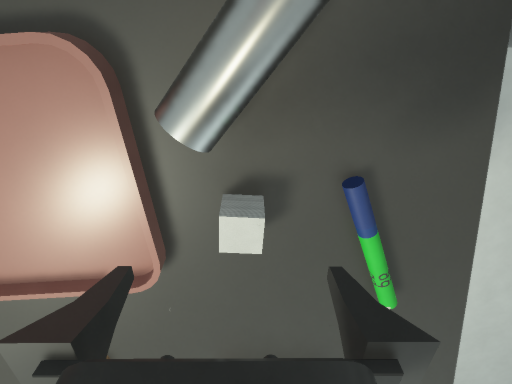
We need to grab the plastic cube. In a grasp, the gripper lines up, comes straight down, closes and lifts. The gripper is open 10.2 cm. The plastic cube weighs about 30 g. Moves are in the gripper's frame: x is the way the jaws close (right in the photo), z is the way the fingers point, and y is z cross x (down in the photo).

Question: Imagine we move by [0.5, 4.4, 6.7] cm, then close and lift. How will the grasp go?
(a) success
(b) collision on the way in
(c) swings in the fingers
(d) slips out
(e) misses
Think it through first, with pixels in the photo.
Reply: Open fingertips: [179, 252] and [307, 252]
Their height above the table: 2.0 cm
Way in: clear.
Between the pads: nothing. They close 0.4 cm to the side of it.
Answer: e

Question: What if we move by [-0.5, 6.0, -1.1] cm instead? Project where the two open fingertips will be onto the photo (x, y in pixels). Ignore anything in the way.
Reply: [135, 361] and [309, 360]

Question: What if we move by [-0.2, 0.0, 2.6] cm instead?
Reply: [145, 239] and [315, 240]

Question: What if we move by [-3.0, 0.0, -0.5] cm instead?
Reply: [70, 278] and [272, 278]

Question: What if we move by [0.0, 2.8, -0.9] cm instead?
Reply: [136, 321] and [324, 320]

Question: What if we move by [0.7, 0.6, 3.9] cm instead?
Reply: [167, 235] and [323, 236]

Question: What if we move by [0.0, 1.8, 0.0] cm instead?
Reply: [138, 295] and [323, 295]

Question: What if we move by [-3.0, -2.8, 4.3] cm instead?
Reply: [99, 184] and [268, 185]

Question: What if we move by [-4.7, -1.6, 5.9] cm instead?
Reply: [88, 189] and [241, 190]
